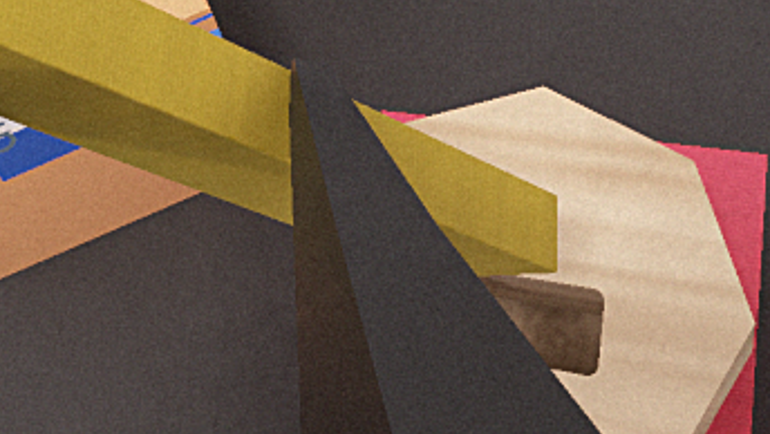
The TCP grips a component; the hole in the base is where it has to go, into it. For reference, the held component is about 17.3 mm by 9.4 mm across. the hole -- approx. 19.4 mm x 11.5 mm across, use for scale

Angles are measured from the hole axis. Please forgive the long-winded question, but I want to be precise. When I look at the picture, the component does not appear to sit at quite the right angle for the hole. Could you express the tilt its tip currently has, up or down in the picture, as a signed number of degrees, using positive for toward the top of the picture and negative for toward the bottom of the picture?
-5°
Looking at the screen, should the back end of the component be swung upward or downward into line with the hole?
downward
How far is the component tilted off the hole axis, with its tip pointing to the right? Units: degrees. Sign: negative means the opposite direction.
24
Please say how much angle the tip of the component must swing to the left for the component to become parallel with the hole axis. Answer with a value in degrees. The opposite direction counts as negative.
24
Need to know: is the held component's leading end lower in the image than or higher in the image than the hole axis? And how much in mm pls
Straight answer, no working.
6 mm higher
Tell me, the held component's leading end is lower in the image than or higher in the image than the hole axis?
higher
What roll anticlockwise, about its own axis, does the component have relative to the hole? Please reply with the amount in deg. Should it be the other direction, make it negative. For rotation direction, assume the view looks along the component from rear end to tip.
7
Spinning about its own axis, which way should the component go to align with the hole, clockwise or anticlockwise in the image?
It should go clockwise.
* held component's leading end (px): (494, 237)
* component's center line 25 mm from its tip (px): (366, 184)
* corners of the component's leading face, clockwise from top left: (435, 205), (559, 194), (559, 273), (432, 278)
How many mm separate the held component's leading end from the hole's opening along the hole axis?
Unclear from nearly end-on: about 12 to 32 mm. A look from the side would help.
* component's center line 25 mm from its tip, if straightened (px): (459, 188)
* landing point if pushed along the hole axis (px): (520, 276)
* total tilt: 25 degrees
